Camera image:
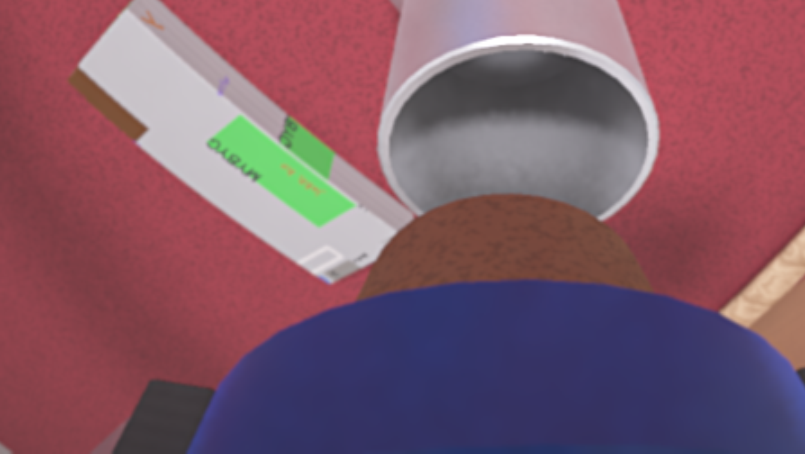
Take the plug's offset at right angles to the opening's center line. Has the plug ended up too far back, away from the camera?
Yes
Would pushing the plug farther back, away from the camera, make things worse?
Yes
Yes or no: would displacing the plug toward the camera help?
Yes
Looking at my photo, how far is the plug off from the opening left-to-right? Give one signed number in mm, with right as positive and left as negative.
-3 mm
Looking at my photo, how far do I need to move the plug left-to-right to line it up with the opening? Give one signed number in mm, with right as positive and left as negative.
+3 mm
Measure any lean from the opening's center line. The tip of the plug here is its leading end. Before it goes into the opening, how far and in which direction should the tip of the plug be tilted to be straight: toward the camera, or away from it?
17° toward the camera
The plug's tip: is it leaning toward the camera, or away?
away
